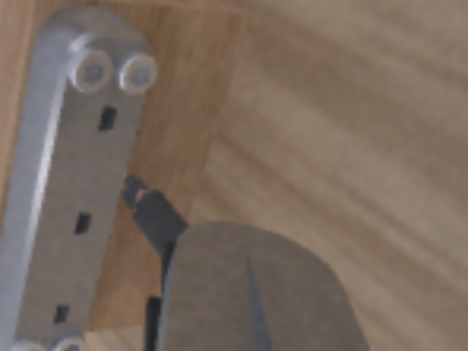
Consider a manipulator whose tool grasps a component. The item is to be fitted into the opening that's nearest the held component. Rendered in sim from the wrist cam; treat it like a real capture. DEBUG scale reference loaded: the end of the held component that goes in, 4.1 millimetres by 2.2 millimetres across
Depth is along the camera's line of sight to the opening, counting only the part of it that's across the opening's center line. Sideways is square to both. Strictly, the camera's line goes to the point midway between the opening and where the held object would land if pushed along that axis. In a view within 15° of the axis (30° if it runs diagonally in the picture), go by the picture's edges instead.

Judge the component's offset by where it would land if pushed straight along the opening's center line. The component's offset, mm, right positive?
-4.2 mm
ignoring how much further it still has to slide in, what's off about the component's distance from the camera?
it's too far
